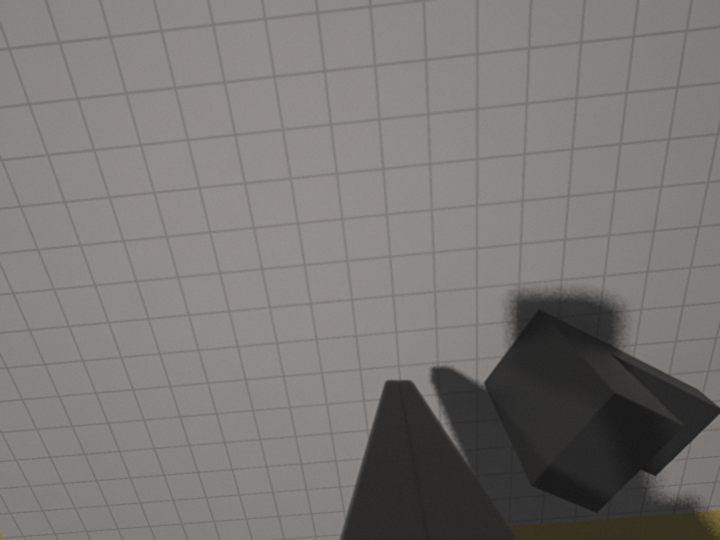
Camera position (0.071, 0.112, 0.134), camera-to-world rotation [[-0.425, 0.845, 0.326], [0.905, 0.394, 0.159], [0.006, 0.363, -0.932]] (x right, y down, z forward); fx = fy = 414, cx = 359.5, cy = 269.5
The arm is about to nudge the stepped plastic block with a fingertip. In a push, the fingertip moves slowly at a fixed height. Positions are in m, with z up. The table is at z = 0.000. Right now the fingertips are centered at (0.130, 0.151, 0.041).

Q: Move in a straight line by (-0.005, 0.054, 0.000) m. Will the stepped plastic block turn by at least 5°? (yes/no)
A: no

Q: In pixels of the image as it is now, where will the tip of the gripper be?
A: (573, 439)
